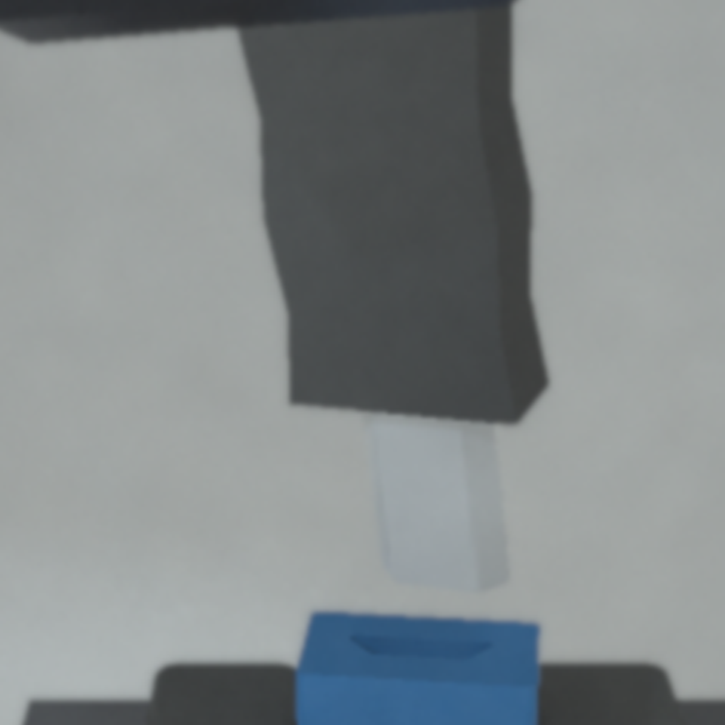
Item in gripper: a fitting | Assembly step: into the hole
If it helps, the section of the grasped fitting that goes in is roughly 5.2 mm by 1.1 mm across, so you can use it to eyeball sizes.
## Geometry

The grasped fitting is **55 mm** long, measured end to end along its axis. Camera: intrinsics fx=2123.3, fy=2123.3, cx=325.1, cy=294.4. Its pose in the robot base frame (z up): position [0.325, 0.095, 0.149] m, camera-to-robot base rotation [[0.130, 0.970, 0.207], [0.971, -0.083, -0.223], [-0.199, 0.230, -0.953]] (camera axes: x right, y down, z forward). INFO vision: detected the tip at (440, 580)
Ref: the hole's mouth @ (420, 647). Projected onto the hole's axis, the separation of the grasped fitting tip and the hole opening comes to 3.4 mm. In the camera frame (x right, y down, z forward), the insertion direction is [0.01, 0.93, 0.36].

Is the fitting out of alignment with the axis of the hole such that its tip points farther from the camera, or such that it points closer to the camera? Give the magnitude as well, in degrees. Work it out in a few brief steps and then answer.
If it were straight, the fitting would be seen about 61° from end-on
It's seen about 60° from end-on
Its rear end leans 61 - 60 = 1° closer to the camera, so its tip points farther from the camera
=> farther, 1°
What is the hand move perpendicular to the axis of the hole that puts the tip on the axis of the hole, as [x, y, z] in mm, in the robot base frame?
[-0.2, -0.8, -0.7]
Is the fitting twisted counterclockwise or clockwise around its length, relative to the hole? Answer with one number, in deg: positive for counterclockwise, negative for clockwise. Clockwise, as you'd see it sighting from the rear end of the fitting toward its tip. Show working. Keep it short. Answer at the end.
Across its tip, its midline runs from (378, 572) to (504, 589)
Matched to the hole, that would run from (373, 584) to (509, 577)
So it's rolled about 19° clockwise
=> -19
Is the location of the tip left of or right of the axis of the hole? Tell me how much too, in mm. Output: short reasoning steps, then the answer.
Tip at (440, 580), hole at (420, 647)
Gap along the axis ≈ 3.4 mm
Pushed straight in, it lands at (439, 659)
Its miss has a component of 19.7 px right
Scale that way ≈ 26.3 px/mm
Offset = 19.7 / 26.3 = 0.7 mm
=> right, 0.7 mm
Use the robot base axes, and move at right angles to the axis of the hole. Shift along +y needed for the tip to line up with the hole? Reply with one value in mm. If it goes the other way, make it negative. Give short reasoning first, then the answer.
Move right ≈ -0.7 mm, along [0.13, 0.98, -0.15]
Move farther from the camera ≈ 0.8 mm, along [-0.15, -0.13, -0.98]
y: -0.7 × 0.98 + 0.8 × -0.13 = -0.8 mm
=> -0.8
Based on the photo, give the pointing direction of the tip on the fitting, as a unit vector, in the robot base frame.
[0.98, -0.04, -0.17]
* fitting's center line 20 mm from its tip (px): (380, 67)
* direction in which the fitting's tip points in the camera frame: [0.12, 0.92, 0.38]
